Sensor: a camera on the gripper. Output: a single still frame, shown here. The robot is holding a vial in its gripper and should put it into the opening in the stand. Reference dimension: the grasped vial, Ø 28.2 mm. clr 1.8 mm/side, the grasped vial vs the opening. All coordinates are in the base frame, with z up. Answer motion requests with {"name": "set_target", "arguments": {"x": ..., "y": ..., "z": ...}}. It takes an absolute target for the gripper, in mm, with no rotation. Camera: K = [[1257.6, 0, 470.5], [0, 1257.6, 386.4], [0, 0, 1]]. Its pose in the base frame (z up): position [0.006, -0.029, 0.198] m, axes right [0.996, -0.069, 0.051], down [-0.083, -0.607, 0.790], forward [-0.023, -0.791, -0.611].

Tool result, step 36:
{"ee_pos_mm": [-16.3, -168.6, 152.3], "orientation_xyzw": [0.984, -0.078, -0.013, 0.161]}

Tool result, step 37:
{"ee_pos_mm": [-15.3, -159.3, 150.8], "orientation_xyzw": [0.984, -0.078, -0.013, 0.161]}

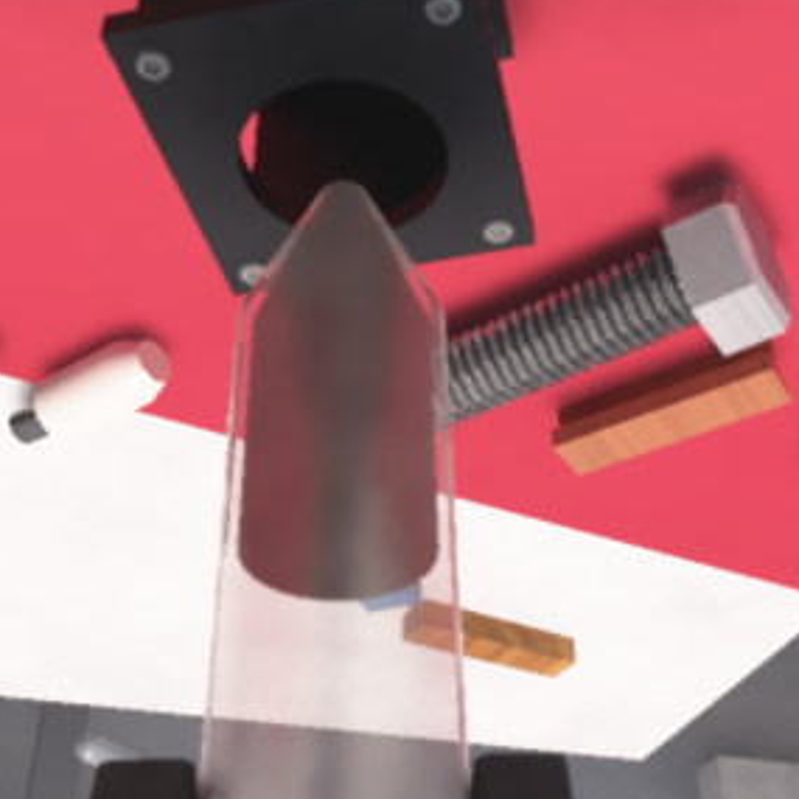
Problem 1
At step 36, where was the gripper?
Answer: [-16.3, -168.6, 152.3]
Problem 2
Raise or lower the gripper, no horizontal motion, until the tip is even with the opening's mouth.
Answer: {"name": "set_target", "arguments": {"x": -15.3, "y": -159.3, "z": 143.3}}
